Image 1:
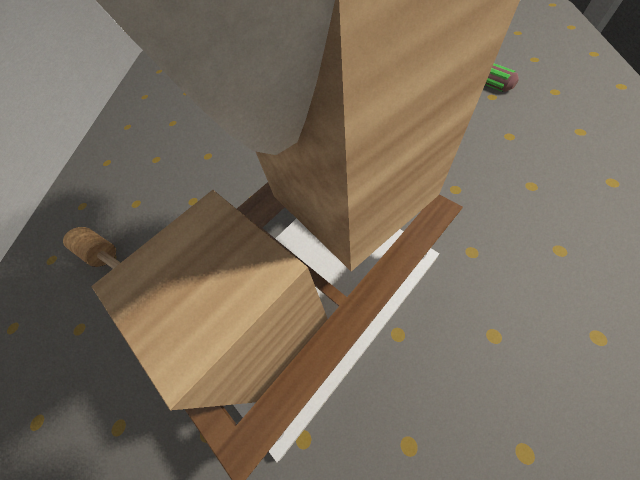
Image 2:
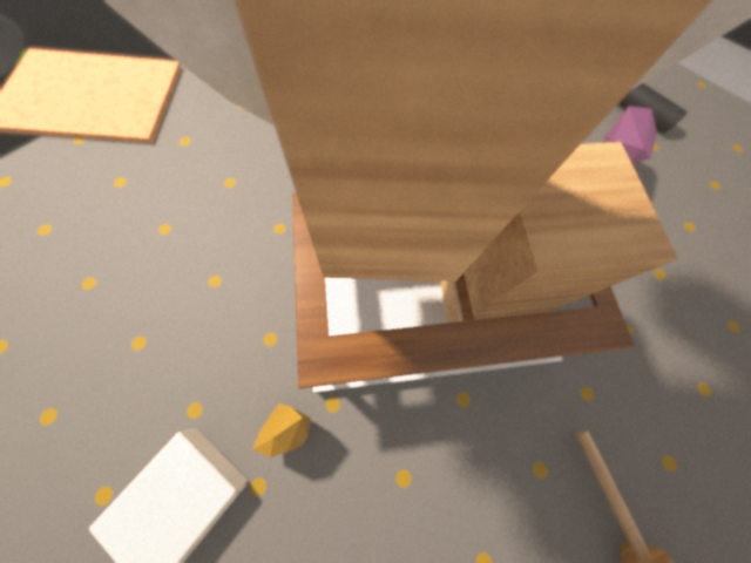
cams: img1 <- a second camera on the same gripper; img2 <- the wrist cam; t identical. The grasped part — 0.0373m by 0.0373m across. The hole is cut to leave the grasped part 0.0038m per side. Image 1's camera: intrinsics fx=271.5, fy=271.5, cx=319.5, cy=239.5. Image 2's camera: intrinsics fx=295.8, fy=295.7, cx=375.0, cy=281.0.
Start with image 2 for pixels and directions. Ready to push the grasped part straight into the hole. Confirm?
Not yet. Turn the grasped part 7° counterclockwise, as seen from its top. Shift the grasped part 6.1 mm towards the camera. Then push it straight in.
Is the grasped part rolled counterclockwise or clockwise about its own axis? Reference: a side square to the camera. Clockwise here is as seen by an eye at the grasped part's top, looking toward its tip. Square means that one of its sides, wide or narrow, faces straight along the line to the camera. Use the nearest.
counterclockwise
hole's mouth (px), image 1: [339, 218]
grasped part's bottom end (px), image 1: [353, 196]
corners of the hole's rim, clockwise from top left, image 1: [260, 226], [333, 159], [422, 209], [347, 297]
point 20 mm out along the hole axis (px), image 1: [336, 183]
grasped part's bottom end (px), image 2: [389, 222]
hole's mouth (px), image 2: [388, 265]
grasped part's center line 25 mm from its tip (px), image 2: [400, 163]
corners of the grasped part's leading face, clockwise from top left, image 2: [331, 169], [445, 174], [455, 281], [323, 278]
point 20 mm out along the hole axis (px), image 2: [395, 238]
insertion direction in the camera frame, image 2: [-0.05, 0.34, 0.94]
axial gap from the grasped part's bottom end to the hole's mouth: 18.0 mm
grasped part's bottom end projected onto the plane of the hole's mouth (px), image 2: [384, 248]
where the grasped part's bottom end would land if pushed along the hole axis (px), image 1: [353, 225]
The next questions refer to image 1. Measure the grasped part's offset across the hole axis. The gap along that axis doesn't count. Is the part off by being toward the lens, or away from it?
Toward the lens, 4.0 mm.
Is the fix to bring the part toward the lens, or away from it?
Away from the lens, 4.0 mm.
